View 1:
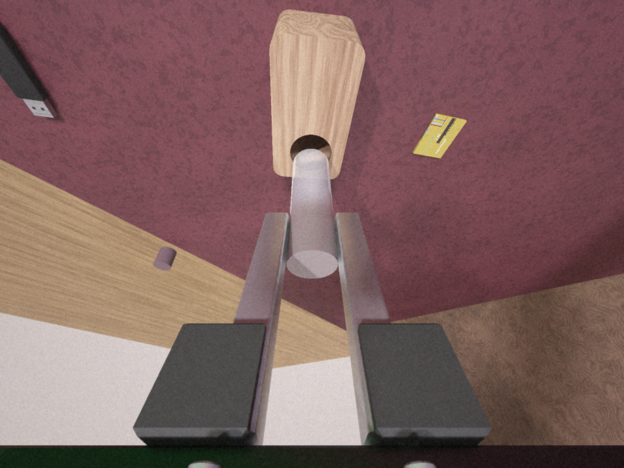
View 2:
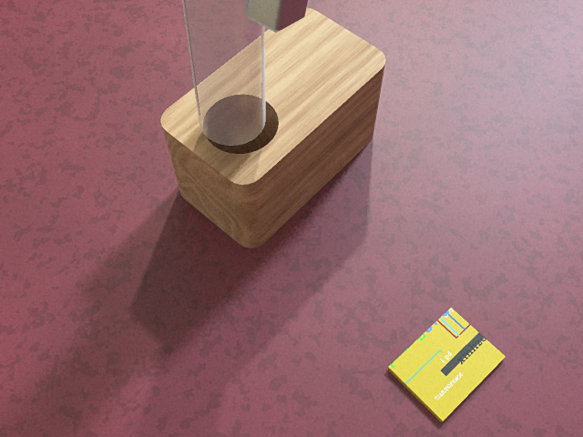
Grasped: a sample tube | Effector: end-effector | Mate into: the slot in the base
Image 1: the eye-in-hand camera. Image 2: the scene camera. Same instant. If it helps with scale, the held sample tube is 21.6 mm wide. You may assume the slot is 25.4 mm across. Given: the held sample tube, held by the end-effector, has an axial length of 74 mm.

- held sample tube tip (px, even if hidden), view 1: [310, 163]
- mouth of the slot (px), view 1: [310, 153]
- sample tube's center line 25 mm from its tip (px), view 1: [311, 190]
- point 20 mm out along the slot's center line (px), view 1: [310, 174]
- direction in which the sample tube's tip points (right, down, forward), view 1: [-0.01, -0.76, 0.65]
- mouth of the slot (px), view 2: [240, 123]
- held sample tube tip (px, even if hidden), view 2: [232, 121]
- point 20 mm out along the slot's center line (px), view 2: [236, 82]
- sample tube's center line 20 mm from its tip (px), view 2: [229, 77]
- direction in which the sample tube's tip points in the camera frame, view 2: [-0.03, 0.54, 0.84]
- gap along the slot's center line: 4.8 mm
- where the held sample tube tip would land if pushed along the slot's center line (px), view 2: [233, 130]
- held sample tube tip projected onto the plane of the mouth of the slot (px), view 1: [310, 159]
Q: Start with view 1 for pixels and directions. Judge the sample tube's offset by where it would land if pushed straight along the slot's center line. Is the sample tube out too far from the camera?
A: Yes
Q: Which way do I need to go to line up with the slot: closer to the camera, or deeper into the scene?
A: Closer to the camera.
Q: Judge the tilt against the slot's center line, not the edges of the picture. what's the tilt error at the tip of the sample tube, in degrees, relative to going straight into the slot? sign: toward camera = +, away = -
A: -3°
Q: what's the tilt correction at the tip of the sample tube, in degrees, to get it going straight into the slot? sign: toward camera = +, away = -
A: +3°
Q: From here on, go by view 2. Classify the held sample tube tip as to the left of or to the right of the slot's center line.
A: left
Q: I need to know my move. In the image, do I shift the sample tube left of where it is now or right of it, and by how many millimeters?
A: Right of it, 2.7 mm
